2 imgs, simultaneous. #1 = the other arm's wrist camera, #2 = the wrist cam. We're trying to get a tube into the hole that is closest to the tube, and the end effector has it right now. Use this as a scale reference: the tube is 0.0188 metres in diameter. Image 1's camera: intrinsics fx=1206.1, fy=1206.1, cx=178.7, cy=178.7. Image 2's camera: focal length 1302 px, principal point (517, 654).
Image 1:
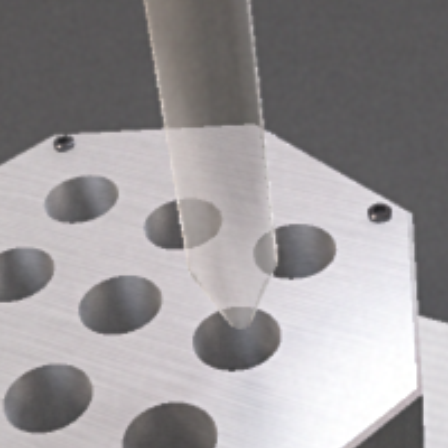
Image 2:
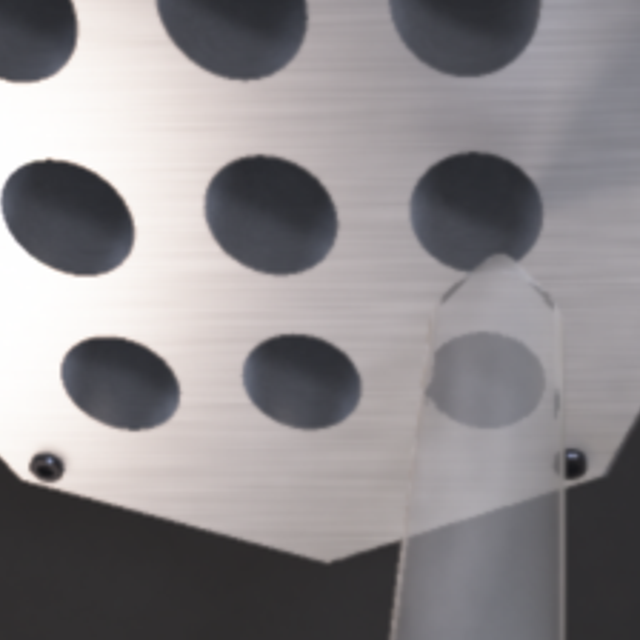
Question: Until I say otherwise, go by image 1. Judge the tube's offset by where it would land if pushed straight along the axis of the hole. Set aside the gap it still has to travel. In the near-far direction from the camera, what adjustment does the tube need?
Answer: Move it farther from the camera.
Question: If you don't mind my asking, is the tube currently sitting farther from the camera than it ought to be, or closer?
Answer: closer
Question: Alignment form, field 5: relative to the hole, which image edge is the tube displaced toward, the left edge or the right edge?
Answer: Right edge
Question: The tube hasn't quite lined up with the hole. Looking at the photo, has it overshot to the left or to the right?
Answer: It has overshot to the right.
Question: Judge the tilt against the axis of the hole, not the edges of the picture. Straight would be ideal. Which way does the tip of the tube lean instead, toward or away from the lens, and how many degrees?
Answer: Toward the lens, 2°
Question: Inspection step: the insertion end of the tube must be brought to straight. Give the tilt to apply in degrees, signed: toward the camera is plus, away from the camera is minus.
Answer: -2°
